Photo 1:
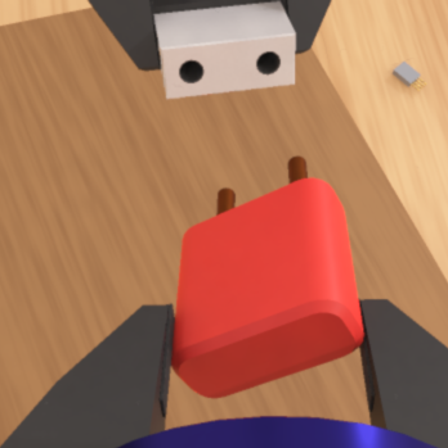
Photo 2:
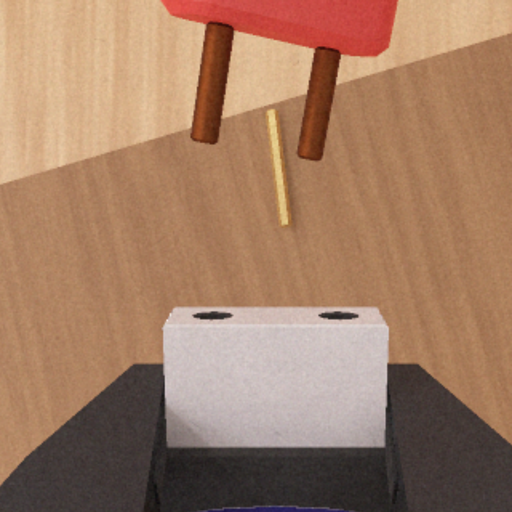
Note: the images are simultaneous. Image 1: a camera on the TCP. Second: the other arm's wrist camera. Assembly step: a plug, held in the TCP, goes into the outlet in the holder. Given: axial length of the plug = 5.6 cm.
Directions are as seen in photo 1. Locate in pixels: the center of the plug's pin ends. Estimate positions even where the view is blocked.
[261, 178]
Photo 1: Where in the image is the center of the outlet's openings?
[230, 67]
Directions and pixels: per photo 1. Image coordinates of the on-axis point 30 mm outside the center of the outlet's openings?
[251, 134]
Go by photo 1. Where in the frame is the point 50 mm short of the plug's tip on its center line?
[265, 333]
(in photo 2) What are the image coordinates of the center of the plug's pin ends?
[257, 151]
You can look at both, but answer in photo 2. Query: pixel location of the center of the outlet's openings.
[275, 315]
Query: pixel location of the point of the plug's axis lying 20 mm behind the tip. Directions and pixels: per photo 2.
[279, 19]
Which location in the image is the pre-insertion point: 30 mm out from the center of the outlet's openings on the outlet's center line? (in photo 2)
[275, 106]
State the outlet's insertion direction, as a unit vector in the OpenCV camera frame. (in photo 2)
[0.00, 0.96, 0.28]
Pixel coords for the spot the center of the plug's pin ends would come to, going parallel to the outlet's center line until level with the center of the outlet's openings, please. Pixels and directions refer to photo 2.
[258, 295]
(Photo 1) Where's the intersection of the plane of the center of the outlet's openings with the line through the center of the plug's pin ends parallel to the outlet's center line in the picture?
[244, 125]
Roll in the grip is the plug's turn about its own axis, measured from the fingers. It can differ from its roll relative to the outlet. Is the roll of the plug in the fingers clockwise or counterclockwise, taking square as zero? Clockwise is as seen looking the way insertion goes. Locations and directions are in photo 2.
counterclockwise
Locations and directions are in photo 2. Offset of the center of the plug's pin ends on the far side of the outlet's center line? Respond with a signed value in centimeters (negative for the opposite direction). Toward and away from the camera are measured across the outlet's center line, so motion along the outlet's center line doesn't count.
1.67
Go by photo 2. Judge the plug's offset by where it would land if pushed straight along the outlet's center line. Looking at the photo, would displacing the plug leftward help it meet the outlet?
No
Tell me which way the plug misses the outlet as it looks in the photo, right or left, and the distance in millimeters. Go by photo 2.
Left, 2.7 millimeters
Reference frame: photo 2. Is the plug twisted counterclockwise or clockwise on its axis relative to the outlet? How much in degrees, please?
counterclockwise, 26 degrees
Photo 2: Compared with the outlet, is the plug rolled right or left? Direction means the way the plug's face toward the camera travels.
right
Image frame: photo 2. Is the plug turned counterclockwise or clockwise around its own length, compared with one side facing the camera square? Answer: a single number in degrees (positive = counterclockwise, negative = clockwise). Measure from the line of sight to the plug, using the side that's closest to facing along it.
26
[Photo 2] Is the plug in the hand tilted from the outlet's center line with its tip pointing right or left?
left
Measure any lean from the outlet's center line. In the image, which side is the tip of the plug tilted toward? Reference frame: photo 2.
Left
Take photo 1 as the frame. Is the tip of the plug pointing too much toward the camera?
No
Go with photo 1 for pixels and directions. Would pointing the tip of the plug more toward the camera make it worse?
No
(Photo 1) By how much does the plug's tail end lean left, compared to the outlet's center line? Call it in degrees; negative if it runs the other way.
9
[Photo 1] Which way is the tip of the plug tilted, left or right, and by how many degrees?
Right, 9 degrees
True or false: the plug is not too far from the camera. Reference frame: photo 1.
False
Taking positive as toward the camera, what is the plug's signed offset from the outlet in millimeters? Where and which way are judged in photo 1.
-16.9 mm
